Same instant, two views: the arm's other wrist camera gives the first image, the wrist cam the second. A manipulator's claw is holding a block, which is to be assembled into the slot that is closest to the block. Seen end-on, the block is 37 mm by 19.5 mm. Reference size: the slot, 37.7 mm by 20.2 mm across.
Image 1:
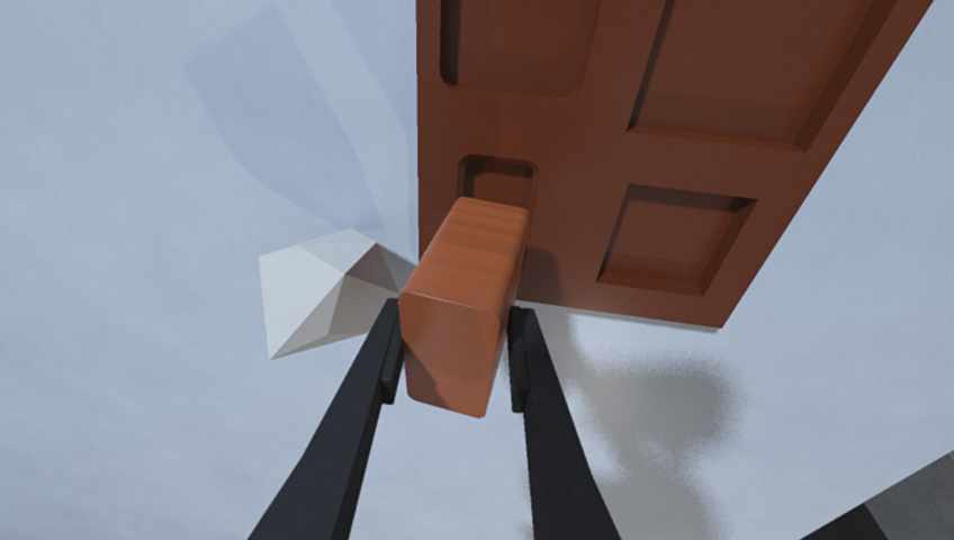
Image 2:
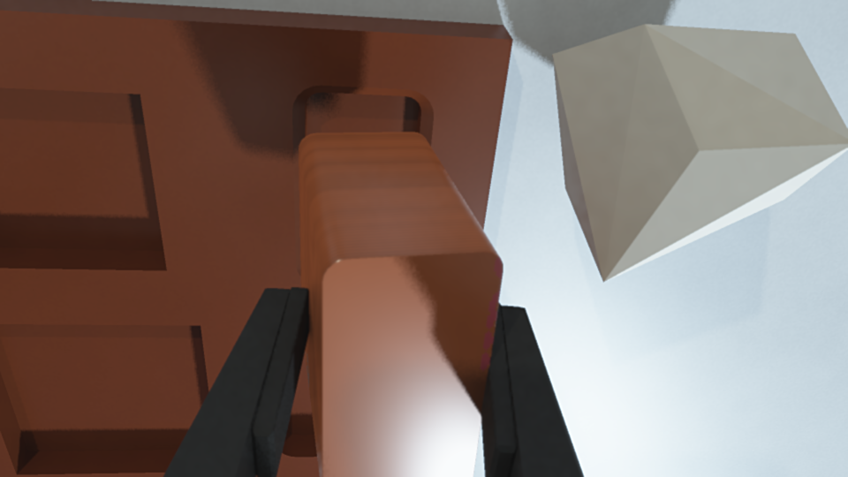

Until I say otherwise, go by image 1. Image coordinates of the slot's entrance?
(493, 222)
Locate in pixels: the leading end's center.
(486, 260)
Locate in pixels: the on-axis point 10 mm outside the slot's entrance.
(490, 238)
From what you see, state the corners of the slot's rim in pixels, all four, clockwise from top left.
(464, 159), (535, 168), (516, 274), (458, 266)
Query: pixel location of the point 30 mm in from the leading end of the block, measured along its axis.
(454, 342)
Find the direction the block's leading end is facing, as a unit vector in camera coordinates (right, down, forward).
[0.25, -0.62, 0.74]
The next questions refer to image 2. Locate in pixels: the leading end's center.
(361, 241)
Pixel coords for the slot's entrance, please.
(360, 195)
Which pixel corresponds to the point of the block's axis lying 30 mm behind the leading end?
(397, 360)
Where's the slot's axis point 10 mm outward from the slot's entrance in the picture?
(361, 224)
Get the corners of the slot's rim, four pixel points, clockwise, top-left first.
(304, 96), (423, 101), (408, 278), (306, 277)
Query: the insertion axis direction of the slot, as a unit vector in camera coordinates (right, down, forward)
[-0.08, -0.55, 0.83]
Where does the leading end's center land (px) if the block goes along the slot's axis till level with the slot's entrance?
(360, 186)
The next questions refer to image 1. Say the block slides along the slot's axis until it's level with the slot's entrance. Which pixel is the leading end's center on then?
(492, 227)
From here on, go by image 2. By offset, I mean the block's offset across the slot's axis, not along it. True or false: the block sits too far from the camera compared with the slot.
False
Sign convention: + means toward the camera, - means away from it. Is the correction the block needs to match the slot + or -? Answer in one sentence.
The correction is -.
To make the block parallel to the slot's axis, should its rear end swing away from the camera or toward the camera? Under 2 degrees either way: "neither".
Away
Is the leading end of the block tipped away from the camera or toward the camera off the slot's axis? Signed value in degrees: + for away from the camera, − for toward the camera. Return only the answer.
4
